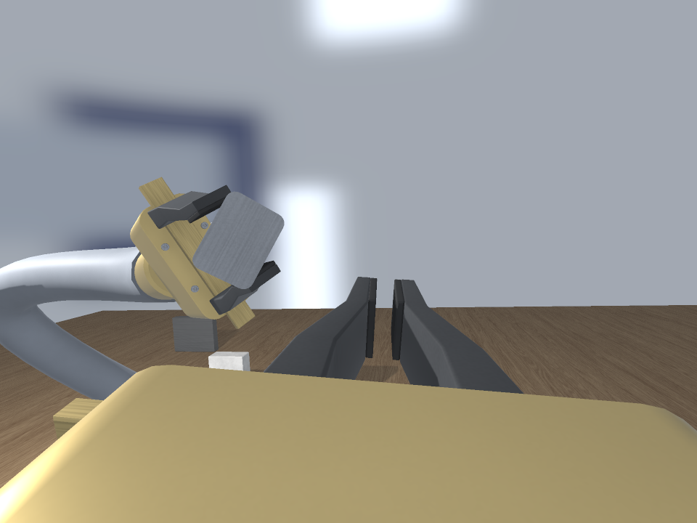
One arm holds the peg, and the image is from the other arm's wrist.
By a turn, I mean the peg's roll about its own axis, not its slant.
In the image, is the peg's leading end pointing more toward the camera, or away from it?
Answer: toward
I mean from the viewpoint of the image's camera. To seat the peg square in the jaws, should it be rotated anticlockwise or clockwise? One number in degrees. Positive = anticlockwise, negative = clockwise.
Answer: -30.3
